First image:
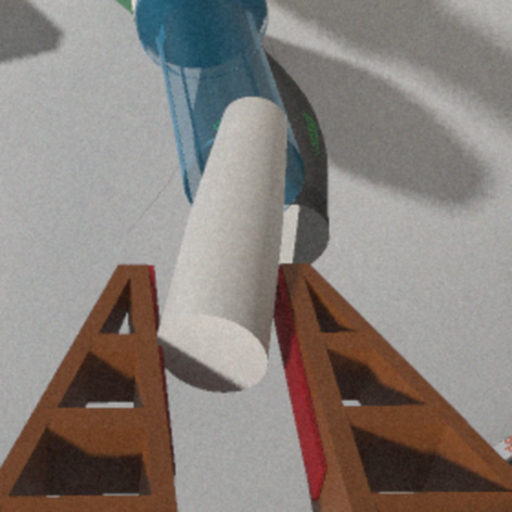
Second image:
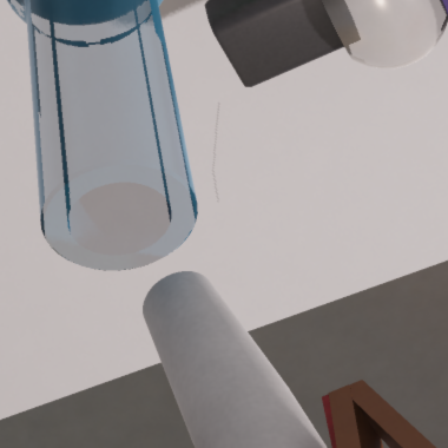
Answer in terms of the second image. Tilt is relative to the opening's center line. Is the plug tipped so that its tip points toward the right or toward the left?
Its tip points toward the left.

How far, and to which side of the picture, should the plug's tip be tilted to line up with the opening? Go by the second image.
12° to the right

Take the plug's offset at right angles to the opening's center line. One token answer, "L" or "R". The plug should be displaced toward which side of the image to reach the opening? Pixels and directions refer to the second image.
L

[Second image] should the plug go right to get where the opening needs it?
no

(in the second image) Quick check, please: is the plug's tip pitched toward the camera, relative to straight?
No

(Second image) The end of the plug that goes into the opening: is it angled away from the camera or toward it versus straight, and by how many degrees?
Away from the camera, 11°

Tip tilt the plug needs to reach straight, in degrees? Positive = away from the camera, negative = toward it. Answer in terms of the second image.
-11°

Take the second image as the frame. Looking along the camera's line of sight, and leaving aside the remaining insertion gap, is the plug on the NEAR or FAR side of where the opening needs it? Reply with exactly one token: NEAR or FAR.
FAR

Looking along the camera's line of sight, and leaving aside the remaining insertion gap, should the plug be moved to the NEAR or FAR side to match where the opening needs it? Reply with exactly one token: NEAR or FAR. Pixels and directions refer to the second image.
NEAR

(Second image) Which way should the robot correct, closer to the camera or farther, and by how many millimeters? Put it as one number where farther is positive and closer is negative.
-12 mm
